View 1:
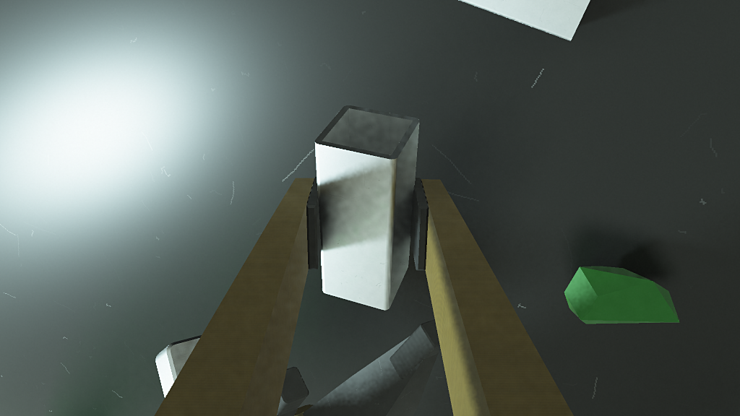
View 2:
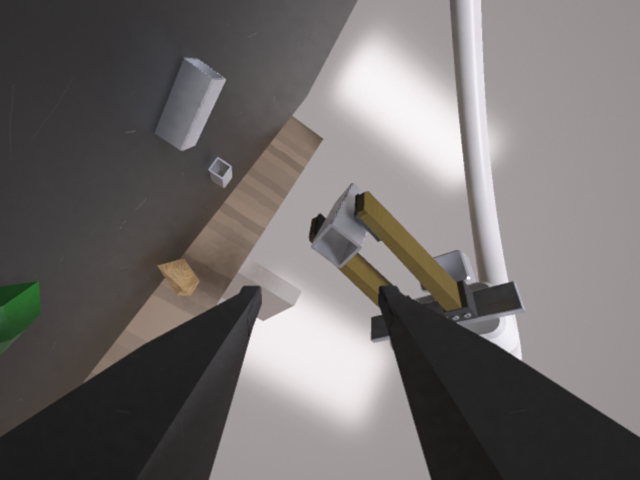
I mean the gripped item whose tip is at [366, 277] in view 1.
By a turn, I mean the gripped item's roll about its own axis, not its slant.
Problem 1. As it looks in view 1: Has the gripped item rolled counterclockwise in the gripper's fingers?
No
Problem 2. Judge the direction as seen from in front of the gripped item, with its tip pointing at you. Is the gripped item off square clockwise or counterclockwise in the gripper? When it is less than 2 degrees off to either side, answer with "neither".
Counterclockwise
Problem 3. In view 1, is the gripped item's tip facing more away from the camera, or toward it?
Away
